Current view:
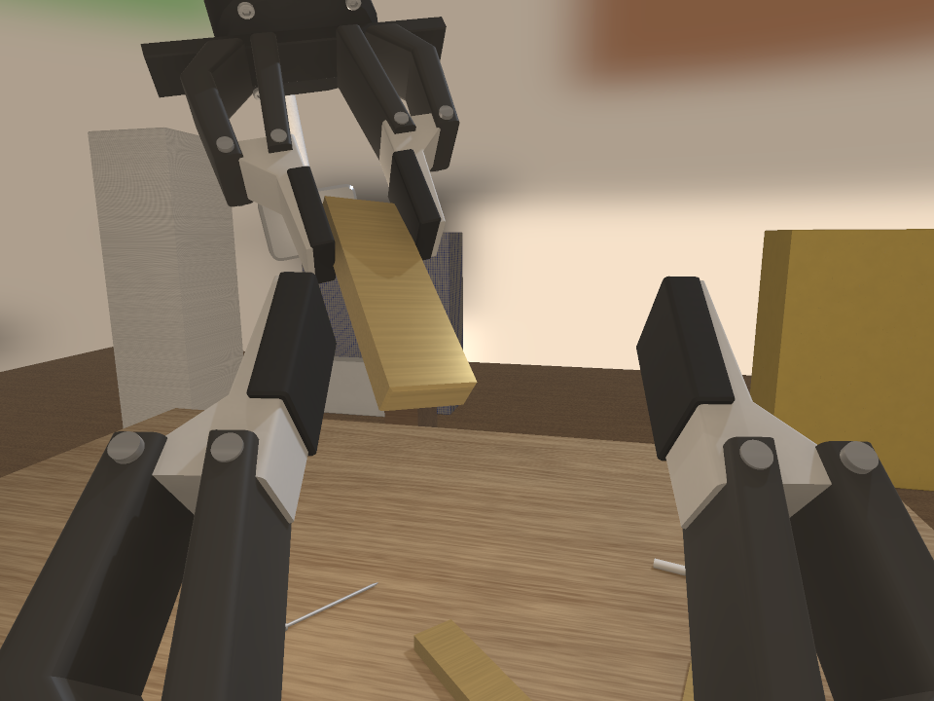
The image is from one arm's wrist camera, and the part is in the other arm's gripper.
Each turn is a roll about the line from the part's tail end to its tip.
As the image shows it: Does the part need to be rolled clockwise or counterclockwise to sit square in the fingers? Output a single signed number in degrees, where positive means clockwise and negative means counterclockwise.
-18
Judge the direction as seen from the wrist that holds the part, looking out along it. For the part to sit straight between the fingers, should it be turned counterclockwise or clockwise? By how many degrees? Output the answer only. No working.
18° clockwise
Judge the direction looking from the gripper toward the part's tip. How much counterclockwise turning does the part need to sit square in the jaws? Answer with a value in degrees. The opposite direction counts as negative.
-18
